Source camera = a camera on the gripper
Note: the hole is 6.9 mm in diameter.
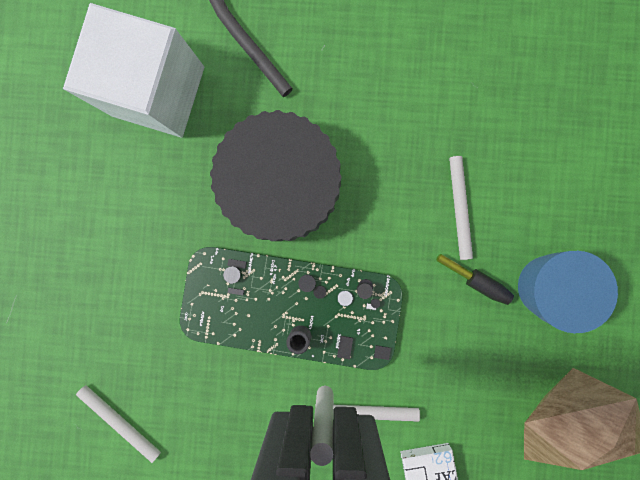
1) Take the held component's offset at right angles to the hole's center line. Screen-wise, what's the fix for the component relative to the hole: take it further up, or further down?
Take it further up on the screen.
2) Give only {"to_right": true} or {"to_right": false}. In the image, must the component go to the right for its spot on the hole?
{"to_right": false}
